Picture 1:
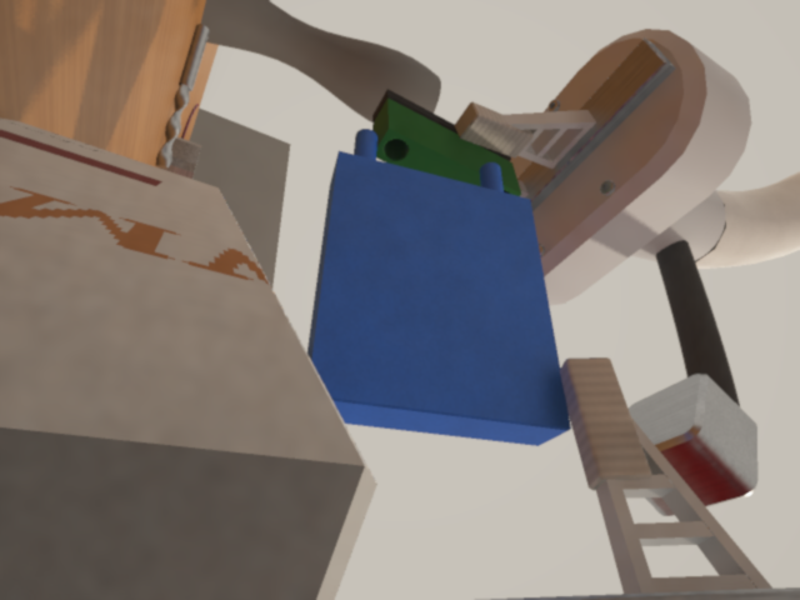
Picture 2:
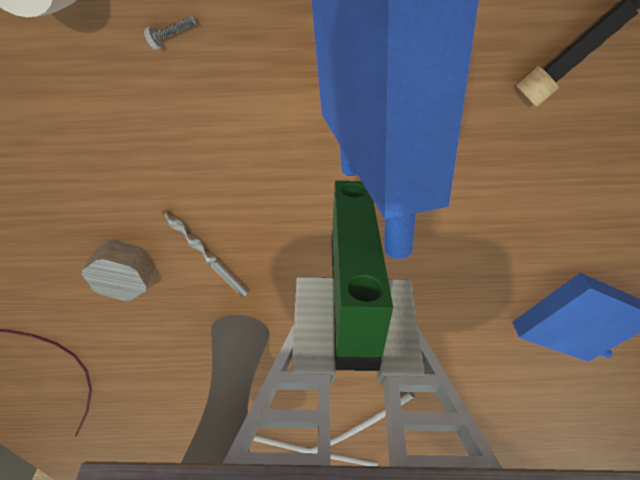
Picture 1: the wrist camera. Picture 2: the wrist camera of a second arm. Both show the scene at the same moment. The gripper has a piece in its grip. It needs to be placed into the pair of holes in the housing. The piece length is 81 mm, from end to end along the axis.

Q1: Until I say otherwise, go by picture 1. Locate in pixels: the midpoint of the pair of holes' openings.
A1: x=450, y=175
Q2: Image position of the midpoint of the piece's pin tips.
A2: x=430, y=153
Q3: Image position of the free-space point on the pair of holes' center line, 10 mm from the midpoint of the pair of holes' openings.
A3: x=453, y=196
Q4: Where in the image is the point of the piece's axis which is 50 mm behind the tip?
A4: x=433, y=296
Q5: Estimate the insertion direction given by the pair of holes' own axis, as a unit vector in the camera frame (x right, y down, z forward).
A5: [-0.03, -0.78, 0.63]
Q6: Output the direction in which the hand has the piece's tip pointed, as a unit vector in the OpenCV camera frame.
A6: [0.02, -0.84, 0.54]
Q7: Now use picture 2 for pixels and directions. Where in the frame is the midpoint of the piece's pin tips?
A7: x=371, y=205
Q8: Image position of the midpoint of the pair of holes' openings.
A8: x=358, y=231
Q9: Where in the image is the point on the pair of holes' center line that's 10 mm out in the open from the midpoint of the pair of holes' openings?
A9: x=362, y=196
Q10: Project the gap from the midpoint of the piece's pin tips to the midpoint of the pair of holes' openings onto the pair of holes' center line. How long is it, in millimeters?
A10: 0.8 mm
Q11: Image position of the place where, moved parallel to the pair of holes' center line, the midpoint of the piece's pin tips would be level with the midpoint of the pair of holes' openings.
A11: x=371, y=208
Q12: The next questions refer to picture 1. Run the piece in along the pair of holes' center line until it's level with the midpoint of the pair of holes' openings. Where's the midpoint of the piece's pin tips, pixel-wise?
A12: x=429, y=151
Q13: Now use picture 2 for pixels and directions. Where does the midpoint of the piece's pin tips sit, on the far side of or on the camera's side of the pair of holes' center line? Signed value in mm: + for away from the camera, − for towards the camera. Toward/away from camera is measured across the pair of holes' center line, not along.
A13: +10.6
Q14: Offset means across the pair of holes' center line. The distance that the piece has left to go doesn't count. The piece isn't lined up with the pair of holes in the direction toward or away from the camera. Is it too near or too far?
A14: Too far
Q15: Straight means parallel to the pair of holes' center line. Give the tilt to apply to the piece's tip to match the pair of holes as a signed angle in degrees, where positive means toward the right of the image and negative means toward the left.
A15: -7°
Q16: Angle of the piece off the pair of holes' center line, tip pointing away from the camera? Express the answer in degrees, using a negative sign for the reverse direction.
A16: +2
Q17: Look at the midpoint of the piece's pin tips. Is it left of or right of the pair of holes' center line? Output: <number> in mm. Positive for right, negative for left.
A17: +2.6
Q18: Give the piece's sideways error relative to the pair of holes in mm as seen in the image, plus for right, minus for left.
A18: +2.6 mm
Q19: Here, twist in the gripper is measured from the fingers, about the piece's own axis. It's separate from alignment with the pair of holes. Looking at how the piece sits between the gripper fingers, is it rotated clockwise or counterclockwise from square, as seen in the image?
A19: Clockwise
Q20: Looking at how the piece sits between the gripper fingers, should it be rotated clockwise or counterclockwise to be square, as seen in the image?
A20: Counterclockwise
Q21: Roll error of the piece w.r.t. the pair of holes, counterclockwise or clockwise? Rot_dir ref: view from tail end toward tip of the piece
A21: counterclockwise
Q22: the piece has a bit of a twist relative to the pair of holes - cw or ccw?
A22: ccw
